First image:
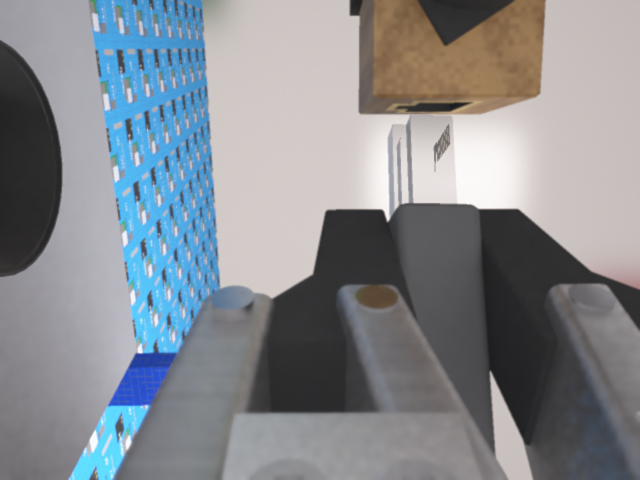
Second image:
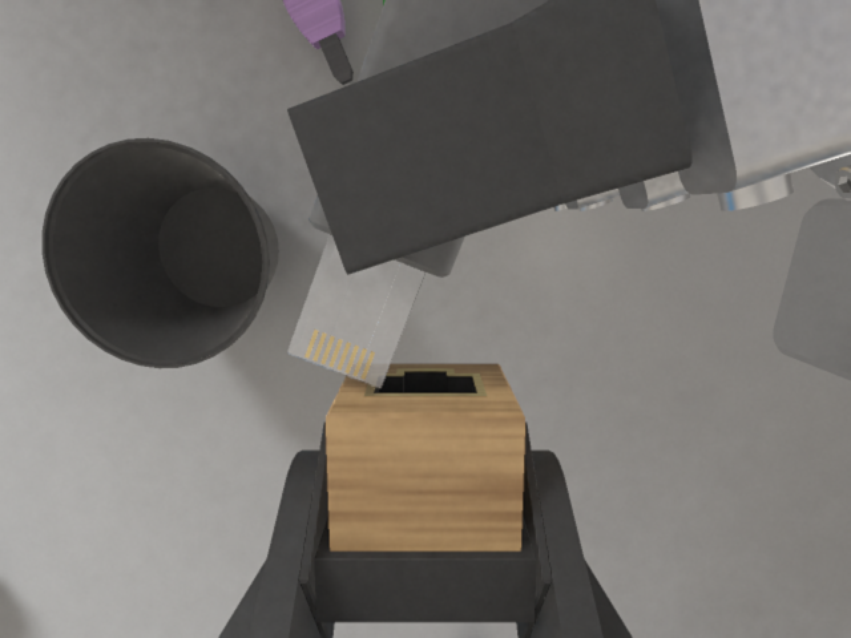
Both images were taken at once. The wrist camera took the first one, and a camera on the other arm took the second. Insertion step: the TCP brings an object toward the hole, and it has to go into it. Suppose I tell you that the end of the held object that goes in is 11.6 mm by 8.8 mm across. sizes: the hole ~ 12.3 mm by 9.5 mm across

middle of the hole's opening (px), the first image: [436, 107]
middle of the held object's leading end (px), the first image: [422, 130]
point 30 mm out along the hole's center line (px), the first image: [430, 308]
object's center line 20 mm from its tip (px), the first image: [427, 248]
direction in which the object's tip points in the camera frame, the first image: [0.01, -0.97, 0.23]
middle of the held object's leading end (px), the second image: [338, 365]
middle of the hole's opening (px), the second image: [425, 384]
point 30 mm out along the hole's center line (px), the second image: [425, 131]
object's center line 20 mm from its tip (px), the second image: [396, 210]
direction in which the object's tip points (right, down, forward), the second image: [-0.37, 0.92, 0.16]
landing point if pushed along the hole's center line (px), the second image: [338, 385]
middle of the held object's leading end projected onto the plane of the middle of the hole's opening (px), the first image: [423, 114]
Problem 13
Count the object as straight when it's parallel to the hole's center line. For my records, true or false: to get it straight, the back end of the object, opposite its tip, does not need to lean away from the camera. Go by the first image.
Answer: False
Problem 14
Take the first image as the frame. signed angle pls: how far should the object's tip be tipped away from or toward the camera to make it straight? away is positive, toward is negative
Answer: -21°
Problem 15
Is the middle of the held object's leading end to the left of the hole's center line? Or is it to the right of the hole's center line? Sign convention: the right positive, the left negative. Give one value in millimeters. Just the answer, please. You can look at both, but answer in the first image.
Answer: -2
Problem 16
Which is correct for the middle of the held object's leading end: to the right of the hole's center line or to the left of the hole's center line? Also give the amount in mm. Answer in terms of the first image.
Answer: 2 mm left
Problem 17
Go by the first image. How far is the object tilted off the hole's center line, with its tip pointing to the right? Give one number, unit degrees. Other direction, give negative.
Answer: -4
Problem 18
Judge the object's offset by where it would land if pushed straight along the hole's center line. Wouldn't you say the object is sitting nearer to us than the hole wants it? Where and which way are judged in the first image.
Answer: No
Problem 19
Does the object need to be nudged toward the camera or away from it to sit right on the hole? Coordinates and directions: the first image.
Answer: Toward it
